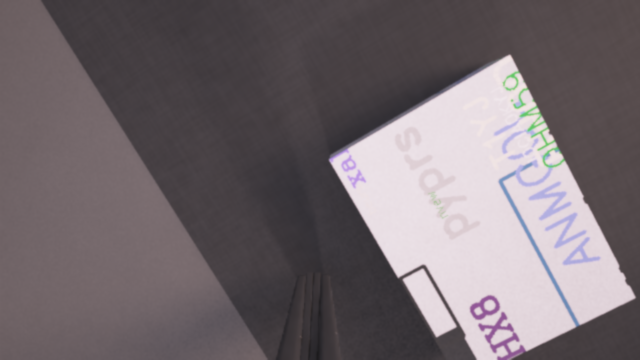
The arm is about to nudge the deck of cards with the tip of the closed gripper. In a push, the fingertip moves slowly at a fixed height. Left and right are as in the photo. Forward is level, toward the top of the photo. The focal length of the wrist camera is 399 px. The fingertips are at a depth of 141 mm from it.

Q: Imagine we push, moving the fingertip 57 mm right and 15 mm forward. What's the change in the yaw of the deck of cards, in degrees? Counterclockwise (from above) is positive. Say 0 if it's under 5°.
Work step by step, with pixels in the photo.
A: The push goes from [314, 286] to [481, 247].
In the photo, it goes mostly right.
The center of mass is at [474, 222].
The push's line passes below the center of mass.
Pushing right, below the center of mass, turns it counterclockwise.
Answer: 16

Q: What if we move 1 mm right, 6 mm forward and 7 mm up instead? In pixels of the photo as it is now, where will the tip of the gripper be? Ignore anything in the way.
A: [315, 279]
